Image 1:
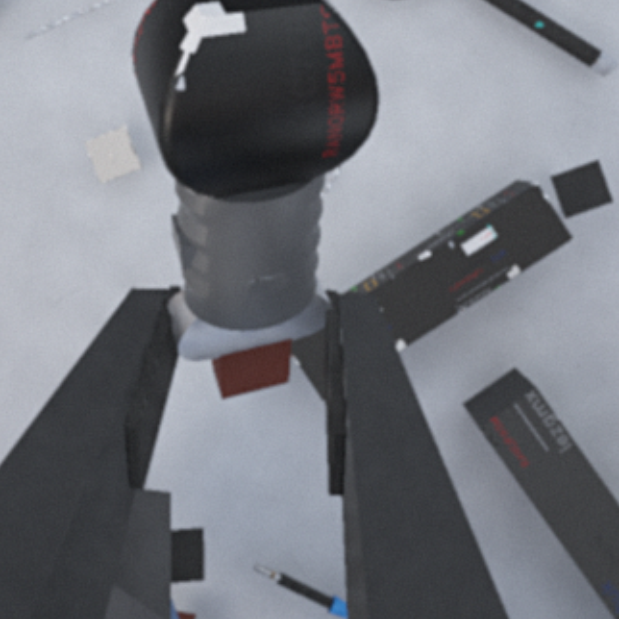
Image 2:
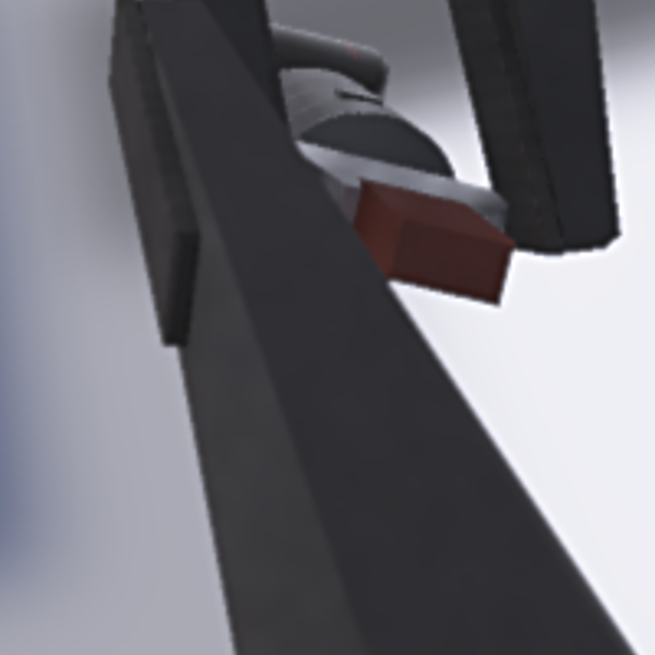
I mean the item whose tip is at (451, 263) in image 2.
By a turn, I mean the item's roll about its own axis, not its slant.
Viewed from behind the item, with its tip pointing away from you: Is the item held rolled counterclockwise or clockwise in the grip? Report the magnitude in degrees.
Counterclockwise, 19.8 degrees

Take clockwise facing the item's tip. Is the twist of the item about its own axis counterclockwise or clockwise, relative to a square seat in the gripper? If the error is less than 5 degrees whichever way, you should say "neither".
Clockwise

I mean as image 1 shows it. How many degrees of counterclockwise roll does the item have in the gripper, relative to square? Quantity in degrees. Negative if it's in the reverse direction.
19.8

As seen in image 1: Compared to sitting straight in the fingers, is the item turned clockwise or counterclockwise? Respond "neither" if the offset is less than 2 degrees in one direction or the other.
Counterclockwise
